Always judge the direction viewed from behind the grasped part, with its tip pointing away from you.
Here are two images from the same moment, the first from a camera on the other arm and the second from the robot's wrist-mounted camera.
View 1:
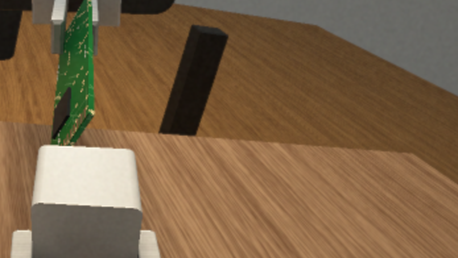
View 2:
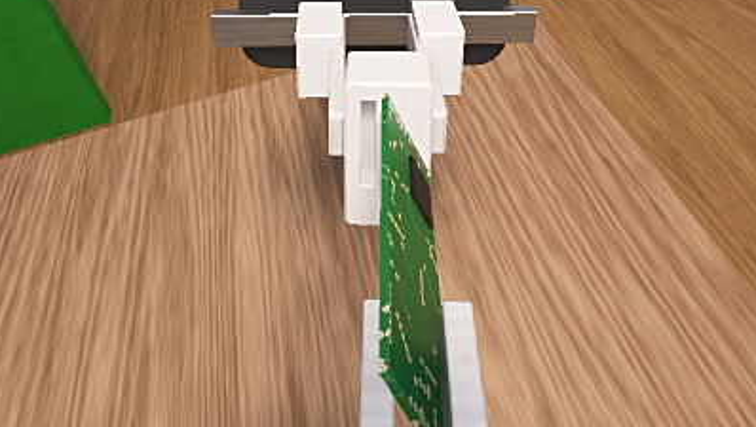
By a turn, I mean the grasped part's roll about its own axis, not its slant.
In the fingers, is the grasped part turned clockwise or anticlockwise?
Anticlockwise
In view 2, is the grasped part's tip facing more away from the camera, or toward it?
Away
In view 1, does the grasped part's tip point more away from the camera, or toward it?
Toward
